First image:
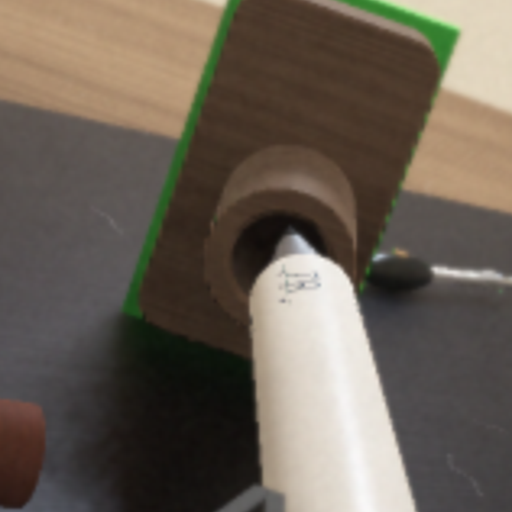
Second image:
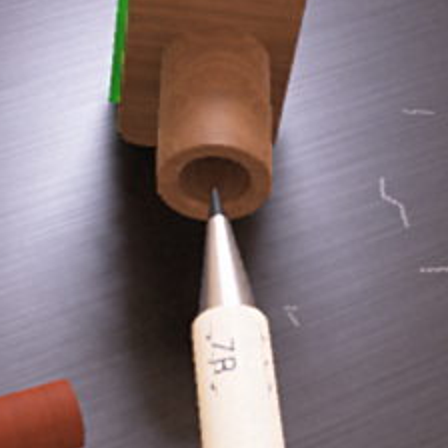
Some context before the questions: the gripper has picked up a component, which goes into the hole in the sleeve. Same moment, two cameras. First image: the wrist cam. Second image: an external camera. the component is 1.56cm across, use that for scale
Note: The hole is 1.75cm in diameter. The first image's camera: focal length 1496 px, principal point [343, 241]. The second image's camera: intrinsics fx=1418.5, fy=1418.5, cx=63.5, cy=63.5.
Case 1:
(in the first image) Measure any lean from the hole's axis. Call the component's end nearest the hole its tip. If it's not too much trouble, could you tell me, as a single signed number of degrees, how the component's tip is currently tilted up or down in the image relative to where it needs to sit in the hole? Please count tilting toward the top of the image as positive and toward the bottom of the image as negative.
+3°
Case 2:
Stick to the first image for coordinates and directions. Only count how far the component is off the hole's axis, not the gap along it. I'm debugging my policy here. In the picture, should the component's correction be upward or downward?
Downward
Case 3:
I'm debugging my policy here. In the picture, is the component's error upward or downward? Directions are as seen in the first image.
Upward
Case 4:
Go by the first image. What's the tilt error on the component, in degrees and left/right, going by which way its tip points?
5° left
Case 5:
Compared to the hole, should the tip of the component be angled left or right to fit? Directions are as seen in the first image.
Right.
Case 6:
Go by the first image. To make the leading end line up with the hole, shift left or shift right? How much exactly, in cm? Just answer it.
0.2 cm left
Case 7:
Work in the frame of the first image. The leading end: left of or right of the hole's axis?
Right
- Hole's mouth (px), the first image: [279, 263]
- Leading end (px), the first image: [289, 231]
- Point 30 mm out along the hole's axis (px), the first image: [271, 314]
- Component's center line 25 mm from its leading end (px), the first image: [297, 278]
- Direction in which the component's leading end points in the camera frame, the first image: [-0.09, -0.30, 0.95]
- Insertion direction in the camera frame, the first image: [0.00, -0.25, 0.97]
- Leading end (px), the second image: [214, 190]
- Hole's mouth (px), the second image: [213, 184]
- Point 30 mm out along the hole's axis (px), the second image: [212, 286]
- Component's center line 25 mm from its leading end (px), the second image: [224, 280]
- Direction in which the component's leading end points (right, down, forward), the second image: [-0.01, -0.71, 0.70]
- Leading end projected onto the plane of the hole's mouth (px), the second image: [214, 160]
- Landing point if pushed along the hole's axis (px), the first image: [291, 218]
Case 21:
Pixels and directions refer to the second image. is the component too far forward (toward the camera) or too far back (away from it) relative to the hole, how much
too far forward, 9 mm
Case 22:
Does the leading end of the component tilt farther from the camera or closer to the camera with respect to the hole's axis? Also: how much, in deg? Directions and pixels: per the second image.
1 degree closer
